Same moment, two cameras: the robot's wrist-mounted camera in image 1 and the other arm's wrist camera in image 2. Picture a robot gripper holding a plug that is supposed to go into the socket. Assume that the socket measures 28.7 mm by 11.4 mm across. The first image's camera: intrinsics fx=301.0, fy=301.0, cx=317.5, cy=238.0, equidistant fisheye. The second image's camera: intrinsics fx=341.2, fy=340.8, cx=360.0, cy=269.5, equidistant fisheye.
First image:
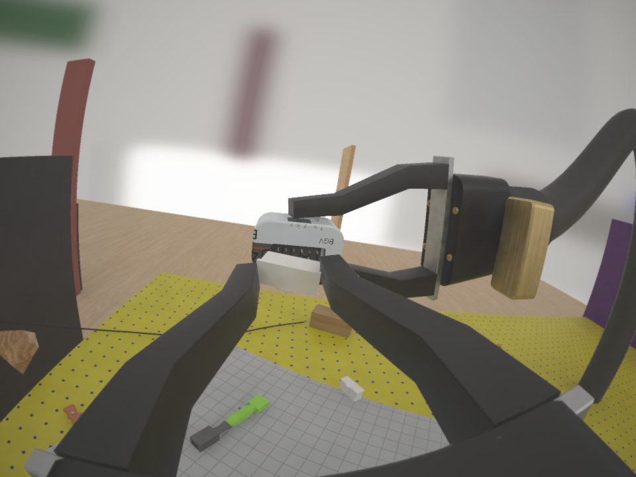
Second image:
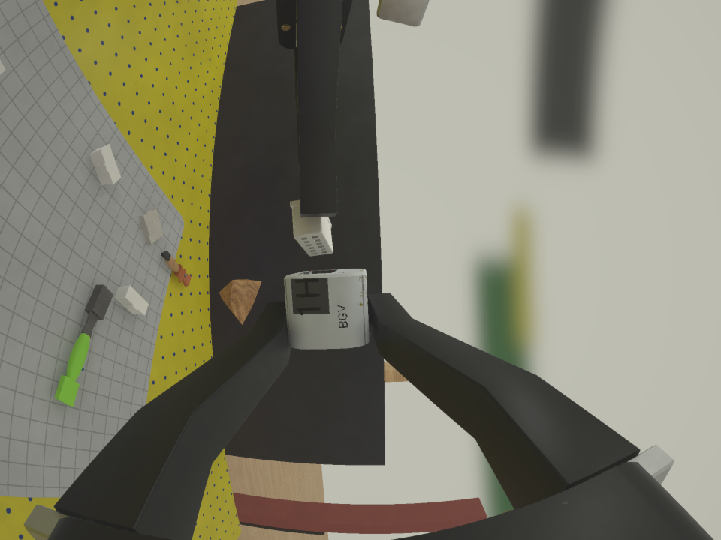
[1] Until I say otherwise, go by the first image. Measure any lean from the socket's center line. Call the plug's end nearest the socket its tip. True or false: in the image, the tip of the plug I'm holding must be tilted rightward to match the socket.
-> False
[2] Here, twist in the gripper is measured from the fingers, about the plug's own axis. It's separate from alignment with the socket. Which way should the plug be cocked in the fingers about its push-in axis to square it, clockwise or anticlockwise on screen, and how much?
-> anticlockwise, 13°
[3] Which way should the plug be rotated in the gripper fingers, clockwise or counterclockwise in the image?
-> Counterclockwise
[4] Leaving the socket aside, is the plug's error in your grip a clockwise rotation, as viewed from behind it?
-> Yes
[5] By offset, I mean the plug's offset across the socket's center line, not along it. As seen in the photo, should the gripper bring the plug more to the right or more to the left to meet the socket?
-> It should bring it more to the right.
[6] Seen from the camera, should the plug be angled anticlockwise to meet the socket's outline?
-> Yes
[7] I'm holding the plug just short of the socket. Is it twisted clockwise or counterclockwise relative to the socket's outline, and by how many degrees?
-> Clockwise, 2 degrees.
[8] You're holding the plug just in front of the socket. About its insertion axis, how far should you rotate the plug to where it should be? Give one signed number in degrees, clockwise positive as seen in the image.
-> -2°
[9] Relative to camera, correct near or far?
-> Near
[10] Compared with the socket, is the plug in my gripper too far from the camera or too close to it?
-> It's too far from the camera.
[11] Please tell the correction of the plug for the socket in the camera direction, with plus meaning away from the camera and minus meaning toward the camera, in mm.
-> -1.3 mm
